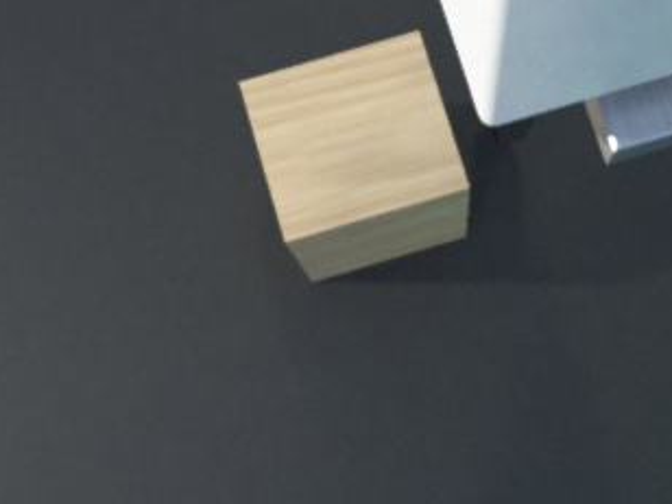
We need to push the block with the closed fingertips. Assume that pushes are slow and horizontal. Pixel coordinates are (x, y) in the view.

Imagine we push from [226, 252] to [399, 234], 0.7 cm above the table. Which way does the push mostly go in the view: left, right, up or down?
right

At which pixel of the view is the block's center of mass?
[361, 165]

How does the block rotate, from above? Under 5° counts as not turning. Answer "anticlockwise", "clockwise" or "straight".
anticlockwise
